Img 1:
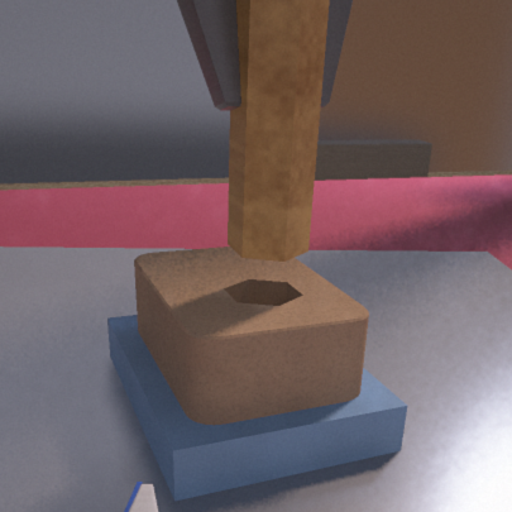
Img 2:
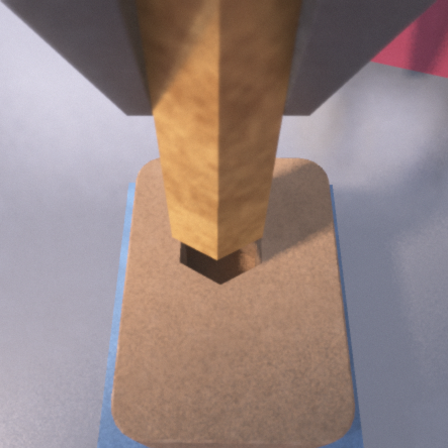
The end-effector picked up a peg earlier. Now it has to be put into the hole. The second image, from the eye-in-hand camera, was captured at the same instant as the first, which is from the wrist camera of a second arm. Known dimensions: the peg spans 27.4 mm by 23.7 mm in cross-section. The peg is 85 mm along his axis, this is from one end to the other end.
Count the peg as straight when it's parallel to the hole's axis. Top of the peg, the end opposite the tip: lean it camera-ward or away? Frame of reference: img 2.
Camera-ward

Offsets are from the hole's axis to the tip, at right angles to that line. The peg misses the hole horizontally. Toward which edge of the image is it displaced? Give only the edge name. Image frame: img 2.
left

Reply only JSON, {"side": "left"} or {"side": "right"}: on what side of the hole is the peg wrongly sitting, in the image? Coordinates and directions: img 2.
{"side": "left"}
